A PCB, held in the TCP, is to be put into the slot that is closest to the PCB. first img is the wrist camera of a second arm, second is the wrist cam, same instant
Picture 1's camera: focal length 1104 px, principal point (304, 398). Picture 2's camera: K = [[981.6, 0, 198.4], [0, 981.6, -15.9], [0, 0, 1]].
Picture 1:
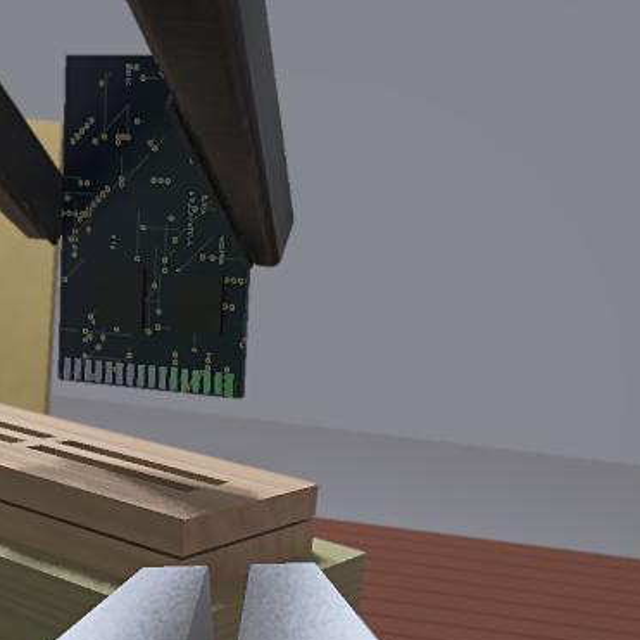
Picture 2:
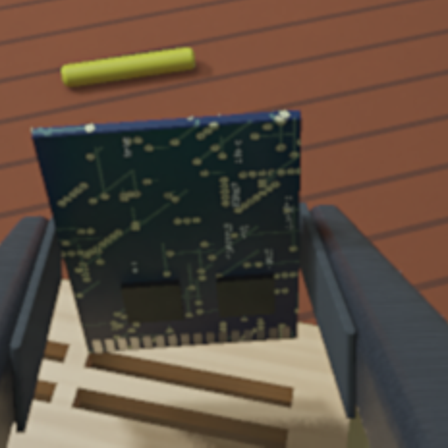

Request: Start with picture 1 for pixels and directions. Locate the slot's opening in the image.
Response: (139, 461)

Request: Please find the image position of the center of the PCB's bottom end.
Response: (148, 388)

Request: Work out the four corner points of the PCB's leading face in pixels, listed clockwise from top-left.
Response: (57, 380), (62, 379), (244, 398), (240, 399)

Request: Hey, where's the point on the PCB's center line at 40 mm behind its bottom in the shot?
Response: (157, 142)

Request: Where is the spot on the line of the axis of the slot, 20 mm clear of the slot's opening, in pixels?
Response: (148, 343)

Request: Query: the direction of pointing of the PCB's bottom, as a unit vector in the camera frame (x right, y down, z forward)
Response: [-0.05, 0.99, 0.14]

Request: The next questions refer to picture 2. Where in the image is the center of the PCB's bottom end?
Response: (192, 342)

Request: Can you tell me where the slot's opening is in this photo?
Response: (187, 377)

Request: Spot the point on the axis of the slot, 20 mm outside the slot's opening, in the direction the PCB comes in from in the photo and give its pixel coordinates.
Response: (185, 315)

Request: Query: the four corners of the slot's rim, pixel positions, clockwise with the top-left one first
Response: (89, 347), (294, 387), (291, 408), (83, 367)

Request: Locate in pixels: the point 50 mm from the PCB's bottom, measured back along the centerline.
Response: (168, 141)

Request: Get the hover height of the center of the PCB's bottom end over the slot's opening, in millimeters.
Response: 12.6 mm

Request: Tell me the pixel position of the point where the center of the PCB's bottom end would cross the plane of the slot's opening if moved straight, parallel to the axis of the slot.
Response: (193, 380)

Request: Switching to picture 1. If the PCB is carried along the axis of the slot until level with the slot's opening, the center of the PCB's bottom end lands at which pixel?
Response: (143, 463)

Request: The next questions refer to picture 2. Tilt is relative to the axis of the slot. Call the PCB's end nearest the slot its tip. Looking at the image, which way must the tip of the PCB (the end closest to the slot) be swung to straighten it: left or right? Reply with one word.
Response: left

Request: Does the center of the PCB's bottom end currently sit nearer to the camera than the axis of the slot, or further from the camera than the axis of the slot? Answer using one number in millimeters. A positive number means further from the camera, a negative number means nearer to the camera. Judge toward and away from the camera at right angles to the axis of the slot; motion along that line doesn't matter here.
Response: -0.5

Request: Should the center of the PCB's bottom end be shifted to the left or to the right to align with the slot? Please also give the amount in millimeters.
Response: Left, 1.0 mm

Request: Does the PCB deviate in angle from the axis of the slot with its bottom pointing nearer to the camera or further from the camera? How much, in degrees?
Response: 0 degrees

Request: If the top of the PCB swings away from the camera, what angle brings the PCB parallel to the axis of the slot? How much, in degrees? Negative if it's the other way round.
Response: 0

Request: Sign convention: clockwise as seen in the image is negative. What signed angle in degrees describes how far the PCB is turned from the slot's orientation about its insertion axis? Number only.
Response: 14
